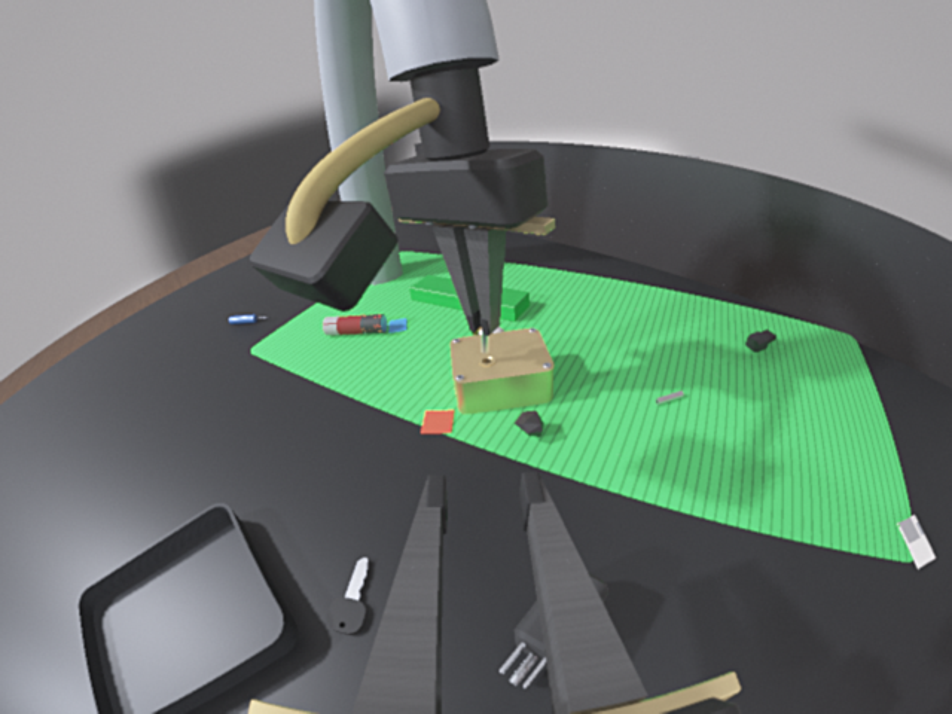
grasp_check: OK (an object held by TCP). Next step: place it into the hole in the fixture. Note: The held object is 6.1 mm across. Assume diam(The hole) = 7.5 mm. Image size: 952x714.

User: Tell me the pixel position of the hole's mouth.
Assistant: (487, 360)
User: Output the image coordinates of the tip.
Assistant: (485, 351)
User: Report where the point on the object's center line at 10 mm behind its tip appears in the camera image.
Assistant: (485, 340)
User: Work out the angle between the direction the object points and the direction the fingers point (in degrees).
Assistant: 9.6
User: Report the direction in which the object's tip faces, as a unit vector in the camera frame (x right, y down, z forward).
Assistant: [-0.01, 0.84, 0.54]
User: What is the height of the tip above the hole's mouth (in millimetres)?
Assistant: 8.3
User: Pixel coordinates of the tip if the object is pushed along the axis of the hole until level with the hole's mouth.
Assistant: (486, 360)
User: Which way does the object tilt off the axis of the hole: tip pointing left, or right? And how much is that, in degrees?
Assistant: 6.4 degrees left
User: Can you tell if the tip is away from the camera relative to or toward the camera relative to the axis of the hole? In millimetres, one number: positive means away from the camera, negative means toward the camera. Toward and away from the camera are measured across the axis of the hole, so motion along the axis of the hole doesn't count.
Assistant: 0.4
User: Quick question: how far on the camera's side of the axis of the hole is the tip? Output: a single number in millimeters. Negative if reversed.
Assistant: -0.4
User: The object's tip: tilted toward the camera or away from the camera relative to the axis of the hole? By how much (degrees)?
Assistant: Unclear from this view: somewhere between 27.0 degrees toward and 6.0 degrees away. A closer look or another angle would help.
